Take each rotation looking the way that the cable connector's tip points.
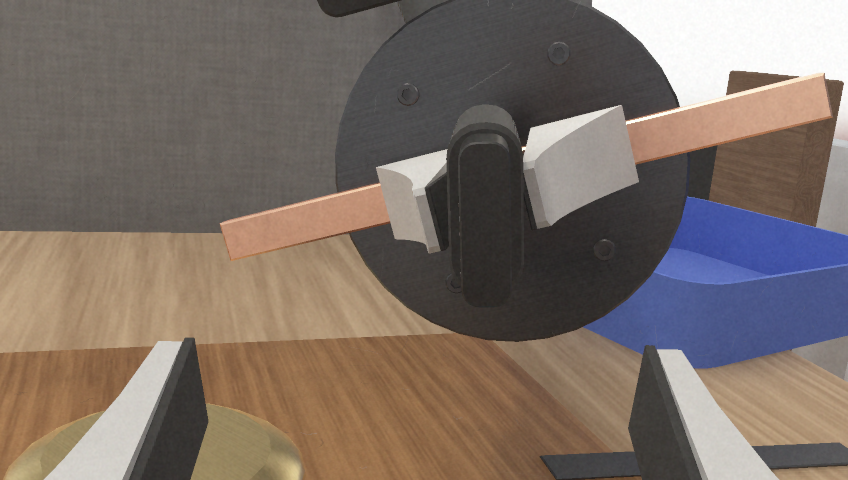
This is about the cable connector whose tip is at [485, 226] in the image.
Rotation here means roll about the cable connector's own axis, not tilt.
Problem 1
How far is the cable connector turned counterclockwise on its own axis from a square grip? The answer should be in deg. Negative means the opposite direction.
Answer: 13
